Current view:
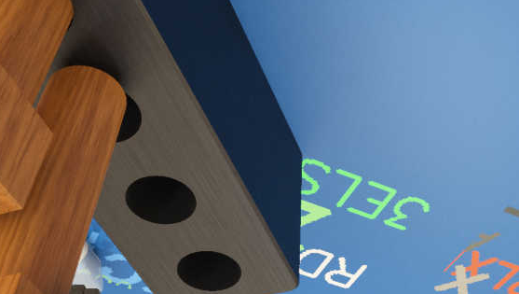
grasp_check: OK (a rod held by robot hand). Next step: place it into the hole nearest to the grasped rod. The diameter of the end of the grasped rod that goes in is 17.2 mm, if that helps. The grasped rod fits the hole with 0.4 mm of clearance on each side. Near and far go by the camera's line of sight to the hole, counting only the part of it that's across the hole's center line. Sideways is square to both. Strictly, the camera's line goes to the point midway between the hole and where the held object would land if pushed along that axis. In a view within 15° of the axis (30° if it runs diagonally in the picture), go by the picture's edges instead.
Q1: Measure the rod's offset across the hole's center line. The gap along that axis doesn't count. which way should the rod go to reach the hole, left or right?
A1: right
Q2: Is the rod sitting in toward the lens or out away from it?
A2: in
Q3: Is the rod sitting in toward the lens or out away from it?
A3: in
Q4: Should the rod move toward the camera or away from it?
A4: away
